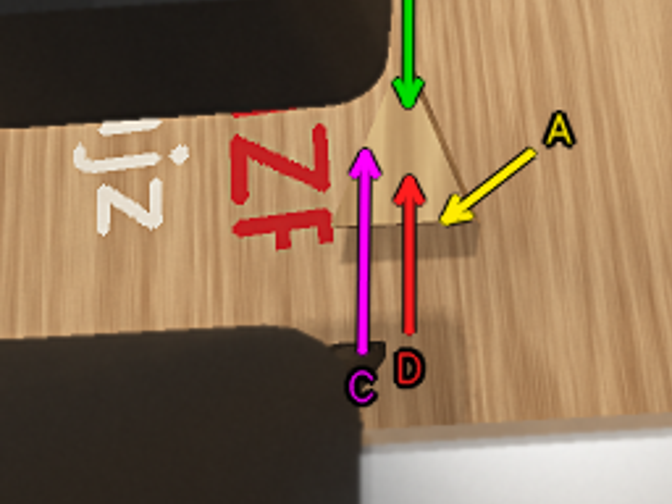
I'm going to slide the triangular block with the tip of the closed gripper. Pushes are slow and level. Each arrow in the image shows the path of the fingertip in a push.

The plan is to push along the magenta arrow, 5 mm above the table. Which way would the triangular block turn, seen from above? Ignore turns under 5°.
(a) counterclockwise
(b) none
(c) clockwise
c
